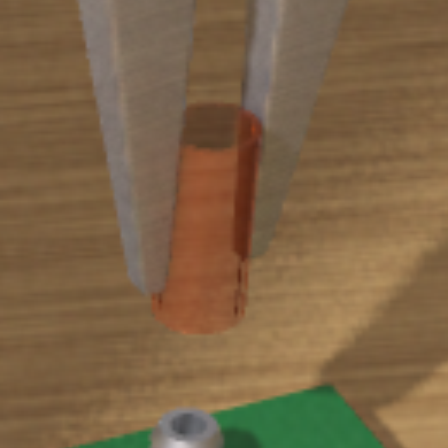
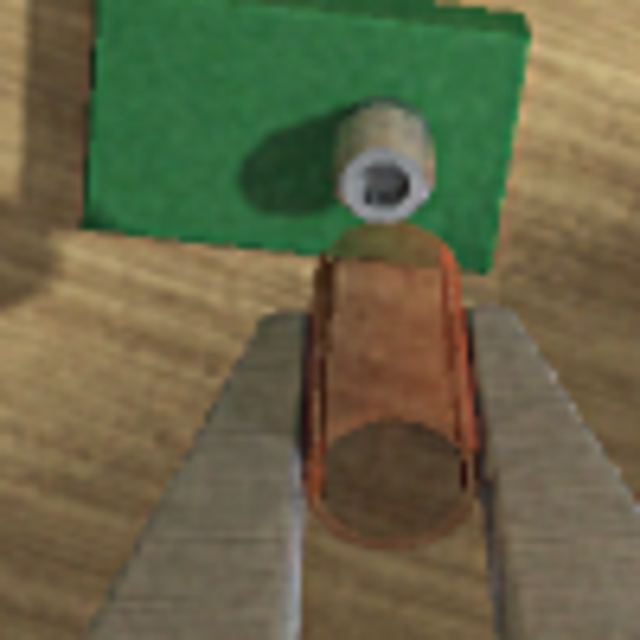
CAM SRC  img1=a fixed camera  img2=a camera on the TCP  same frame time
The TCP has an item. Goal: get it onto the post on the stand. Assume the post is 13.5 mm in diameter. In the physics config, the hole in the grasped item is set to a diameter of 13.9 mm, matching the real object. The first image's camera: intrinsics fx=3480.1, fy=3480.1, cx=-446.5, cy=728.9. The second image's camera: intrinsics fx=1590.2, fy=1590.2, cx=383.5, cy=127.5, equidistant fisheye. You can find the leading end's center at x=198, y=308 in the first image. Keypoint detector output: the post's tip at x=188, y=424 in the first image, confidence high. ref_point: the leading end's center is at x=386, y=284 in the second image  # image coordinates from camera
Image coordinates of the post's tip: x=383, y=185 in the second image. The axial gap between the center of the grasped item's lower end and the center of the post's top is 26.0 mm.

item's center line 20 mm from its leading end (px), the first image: x=205, y=215
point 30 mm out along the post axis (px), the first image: x=199, y=290
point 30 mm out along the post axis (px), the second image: x=386, y=301
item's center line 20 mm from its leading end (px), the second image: x=389, y=378
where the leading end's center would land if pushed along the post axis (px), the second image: x=383, y=185
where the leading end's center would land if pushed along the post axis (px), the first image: x=188, y=424
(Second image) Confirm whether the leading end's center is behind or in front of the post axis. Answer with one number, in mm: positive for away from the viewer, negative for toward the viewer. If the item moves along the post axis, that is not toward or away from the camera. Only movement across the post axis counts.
0.0
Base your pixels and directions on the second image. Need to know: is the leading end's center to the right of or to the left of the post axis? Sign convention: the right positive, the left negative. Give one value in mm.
0.0
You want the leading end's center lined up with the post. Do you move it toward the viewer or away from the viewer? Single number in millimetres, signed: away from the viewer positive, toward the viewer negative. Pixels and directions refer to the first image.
0.0
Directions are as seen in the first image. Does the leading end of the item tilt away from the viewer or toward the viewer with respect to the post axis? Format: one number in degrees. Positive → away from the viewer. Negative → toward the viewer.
0
